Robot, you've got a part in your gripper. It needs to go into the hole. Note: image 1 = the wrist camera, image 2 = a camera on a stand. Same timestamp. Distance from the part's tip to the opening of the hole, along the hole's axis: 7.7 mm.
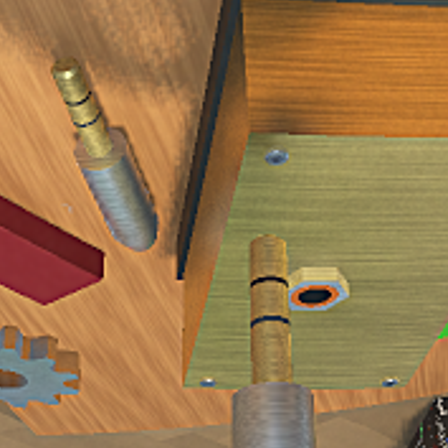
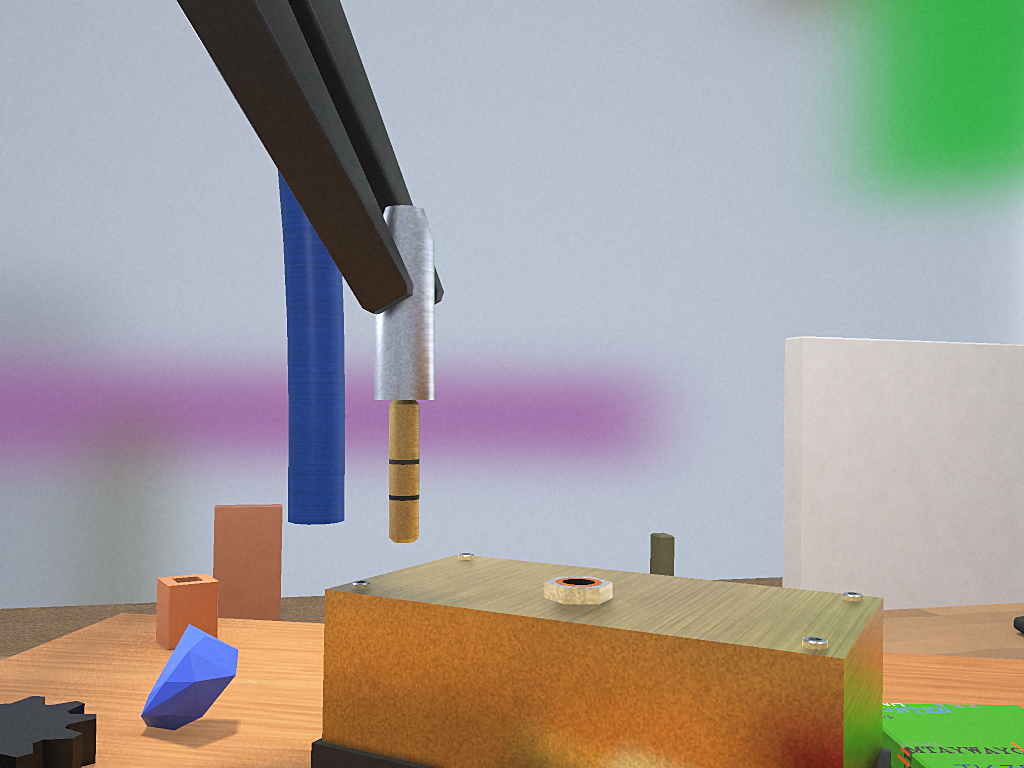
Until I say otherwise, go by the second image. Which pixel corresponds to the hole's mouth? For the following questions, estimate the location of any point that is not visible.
[578, 582]
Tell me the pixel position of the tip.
[404, 541]
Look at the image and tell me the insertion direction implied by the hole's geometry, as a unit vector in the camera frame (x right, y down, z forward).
[-0.02, 1.00, -0.02]
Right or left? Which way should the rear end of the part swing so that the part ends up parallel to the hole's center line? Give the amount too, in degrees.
1° right
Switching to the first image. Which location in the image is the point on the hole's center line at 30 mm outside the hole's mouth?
[325, 429]
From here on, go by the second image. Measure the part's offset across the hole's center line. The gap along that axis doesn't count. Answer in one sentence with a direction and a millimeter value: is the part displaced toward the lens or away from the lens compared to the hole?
It is displaced 2 mm away from the lens.
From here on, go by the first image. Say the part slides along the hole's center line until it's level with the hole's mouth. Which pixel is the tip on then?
[265, 205]
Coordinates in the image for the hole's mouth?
[314, 296]
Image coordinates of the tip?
[267, 241]
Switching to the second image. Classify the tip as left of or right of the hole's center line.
left
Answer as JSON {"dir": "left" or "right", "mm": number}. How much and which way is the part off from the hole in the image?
{"dir": "left", "mm": 37}
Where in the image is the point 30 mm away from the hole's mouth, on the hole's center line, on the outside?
[580, 438]
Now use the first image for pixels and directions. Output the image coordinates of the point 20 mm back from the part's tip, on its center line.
[270, 342]
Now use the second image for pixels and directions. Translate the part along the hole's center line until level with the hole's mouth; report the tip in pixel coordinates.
[403, 577]
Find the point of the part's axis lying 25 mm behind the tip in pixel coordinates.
[404, 423]
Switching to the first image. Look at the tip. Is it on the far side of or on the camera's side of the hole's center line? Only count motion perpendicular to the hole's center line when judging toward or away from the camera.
camera's side
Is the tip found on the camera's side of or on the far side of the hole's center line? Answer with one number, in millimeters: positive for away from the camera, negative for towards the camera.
-36
